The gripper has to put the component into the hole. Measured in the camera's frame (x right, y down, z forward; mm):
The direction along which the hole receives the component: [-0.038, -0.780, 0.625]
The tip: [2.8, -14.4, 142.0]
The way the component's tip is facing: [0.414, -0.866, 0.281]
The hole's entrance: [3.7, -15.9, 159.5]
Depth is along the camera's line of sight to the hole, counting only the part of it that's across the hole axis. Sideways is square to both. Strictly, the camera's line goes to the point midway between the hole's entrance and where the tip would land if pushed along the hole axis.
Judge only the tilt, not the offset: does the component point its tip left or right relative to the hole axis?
right
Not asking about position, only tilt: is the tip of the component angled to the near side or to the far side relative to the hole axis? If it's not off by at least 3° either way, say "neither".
near side
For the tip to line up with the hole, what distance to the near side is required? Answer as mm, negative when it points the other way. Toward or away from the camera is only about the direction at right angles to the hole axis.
-12.8
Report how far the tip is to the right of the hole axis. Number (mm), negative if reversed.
-0.5
